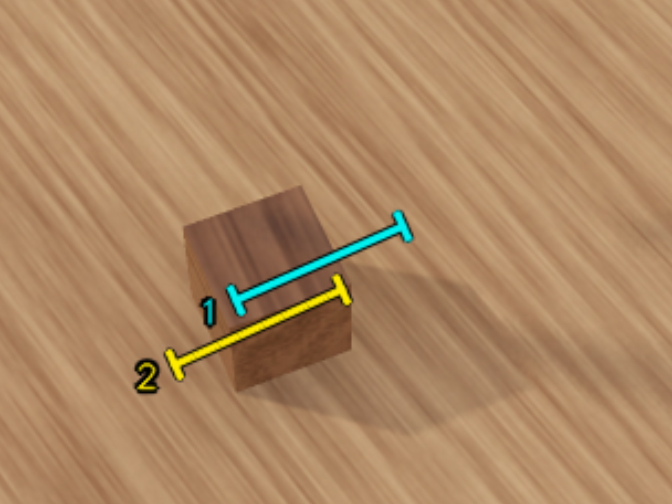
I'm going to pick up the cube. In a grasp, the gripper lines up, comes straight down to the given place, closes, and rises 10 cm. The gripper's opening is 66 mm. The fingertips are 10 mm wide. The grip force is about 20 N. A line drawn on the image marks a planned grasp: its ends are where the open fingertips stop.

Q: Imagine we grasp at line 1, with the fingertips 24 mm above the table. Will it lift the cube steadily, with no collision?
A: No.
